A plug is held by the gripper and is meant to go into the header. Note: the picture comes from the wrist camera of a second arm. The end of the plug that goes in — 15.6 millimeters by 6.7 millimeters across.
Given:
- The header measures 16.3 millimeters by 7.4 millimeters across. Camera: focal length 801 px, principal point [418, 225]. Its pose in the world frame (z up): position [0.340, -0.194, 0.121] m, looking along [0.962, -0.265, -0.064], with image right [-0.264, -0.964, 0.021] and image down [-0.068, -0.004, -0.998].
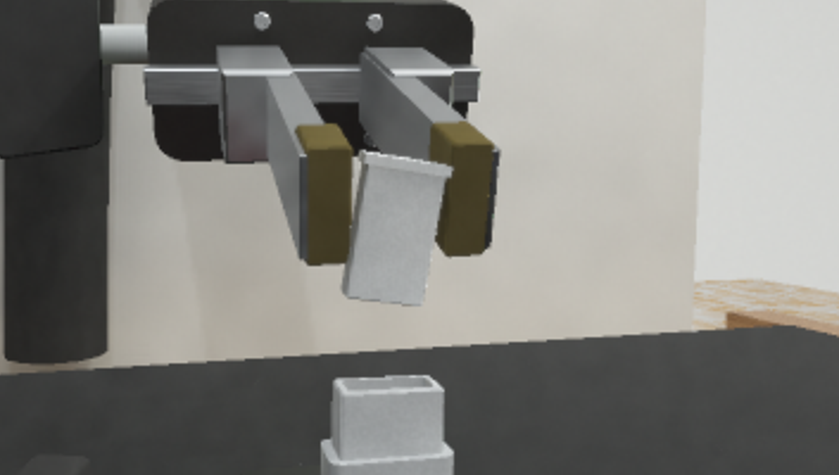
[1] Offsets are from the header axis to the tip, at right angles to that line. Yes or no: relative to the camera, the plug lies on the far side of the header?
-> Yes
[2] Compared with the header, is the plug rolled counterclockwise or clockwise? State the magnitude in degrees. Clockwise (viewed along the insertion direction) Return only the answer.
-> 0°
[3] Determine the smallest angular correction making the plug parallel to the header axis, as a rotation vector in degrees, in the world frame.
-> [-8, 5, 0]
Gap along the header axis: 14.4 mm
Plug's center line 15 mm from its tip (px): [394, 224]
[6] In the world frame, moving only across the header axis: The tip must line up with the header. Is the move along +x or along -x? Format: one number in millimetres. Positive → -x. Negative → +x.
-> 10.0
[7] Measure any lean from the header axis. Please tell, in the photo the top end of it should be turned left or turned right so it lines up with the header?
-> left
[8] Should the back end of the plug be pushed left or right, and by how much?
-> Left, 9°
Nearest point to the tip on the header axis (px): [389, 307]
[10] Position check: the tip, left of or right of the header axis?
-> Left
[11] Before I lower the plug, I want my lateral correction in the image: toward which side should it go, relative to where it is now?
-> The right.
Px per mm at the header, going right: 5.4
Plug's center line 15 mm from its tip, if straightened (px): [382, 222]
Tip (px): [381, 298]
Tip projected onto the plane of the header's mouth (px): [379, 370]
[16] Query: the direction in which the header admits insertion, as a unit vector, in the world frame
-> [0.00, 0.00, -1.00]
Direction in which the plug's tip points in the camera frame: [-0.17, 0.98, 0.12]
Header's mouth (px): [387, 383]
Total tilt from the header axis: 9°
